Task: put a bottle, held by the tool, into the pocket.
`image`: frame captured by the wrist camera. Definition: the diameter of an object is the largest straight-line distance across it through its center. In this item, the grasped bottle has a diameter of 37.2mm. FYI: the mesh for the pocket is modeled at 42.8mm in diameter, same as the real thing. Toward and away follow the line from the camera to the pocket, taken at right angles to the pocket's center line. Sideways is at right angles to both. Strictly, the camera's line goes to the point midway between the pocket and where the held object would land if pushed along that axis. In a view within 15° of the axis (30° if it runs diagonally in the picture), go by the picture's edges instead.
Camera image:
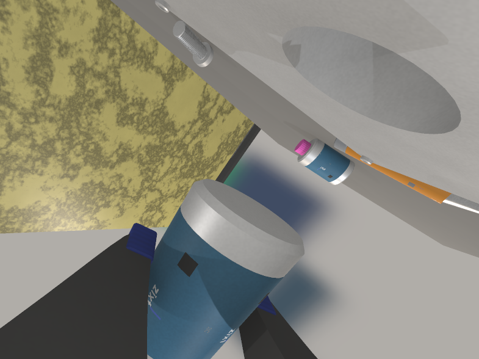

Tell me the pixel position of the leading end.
(251,208)

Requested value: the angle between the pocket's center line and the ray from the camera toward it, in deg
74.1

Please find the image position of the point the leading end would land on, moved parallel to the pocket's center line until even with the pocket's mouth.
(354,79)

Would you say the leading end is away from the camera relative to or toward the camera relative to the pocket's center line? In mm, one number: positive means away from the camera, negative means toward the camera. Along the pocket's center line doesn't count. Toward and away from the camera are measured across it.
-2

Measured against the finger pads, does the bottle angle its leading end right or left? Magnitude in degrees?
0.0°

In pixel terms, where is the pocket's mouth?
(358,85)

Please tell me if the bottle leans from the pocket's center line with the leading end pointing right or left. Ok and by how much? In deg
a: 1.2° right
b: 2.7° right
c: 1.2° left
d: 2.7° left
d

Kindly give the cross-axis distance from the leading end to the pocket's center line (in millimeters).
3
